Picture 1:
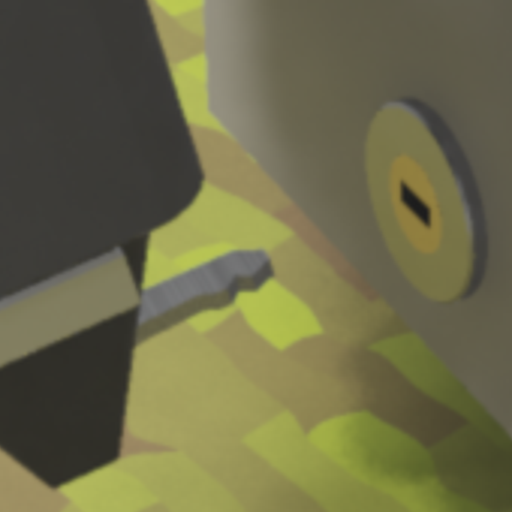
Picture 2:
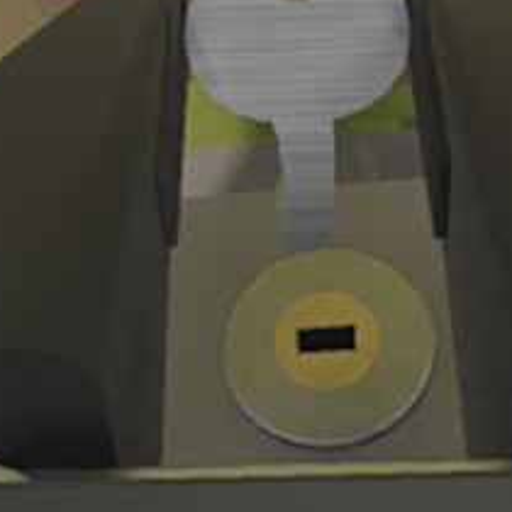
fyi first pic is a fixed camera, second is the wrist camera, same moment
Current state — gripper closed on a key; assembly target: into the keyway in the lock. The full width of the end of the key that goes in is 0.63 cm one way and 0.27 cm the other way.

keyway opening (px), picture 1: x=415, y=204
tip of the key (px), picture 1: x=269, y=261
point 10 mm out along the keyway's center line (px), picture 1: x=342, y=227
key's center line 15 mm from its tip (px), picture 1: x=152, y=314
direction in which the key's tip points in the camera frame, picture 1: [0.90, -0.40, 0.16]
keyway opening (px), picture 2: x=326, y=339
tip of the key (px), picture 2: x=305, y=243
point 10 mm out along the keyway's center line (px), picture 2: x=316, y=299
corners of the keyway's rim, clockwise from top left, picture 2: x=296, y=328, x=355, y=324, x=356, y=350, x=297, y=354
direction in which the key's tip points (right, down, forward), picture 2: [0.06, 0.78, 0.62]
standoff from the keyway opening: 20 mm
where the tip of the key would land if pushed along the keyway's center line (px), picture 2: x=326, y=327
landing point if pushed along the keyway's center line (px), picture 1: x=415, y=215
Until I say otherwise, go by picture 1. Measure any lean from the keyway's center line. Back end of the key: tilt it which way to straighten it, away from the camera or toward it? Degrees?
Toward the camera, 13°
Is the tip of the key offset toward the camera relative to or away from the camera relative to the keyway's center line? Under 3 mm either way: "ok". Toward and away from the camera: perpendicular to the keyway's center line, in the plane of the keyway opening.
ok
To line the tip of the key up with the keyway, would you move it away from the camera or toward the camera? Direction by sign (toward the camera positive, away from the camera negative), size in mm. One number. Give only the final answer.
1
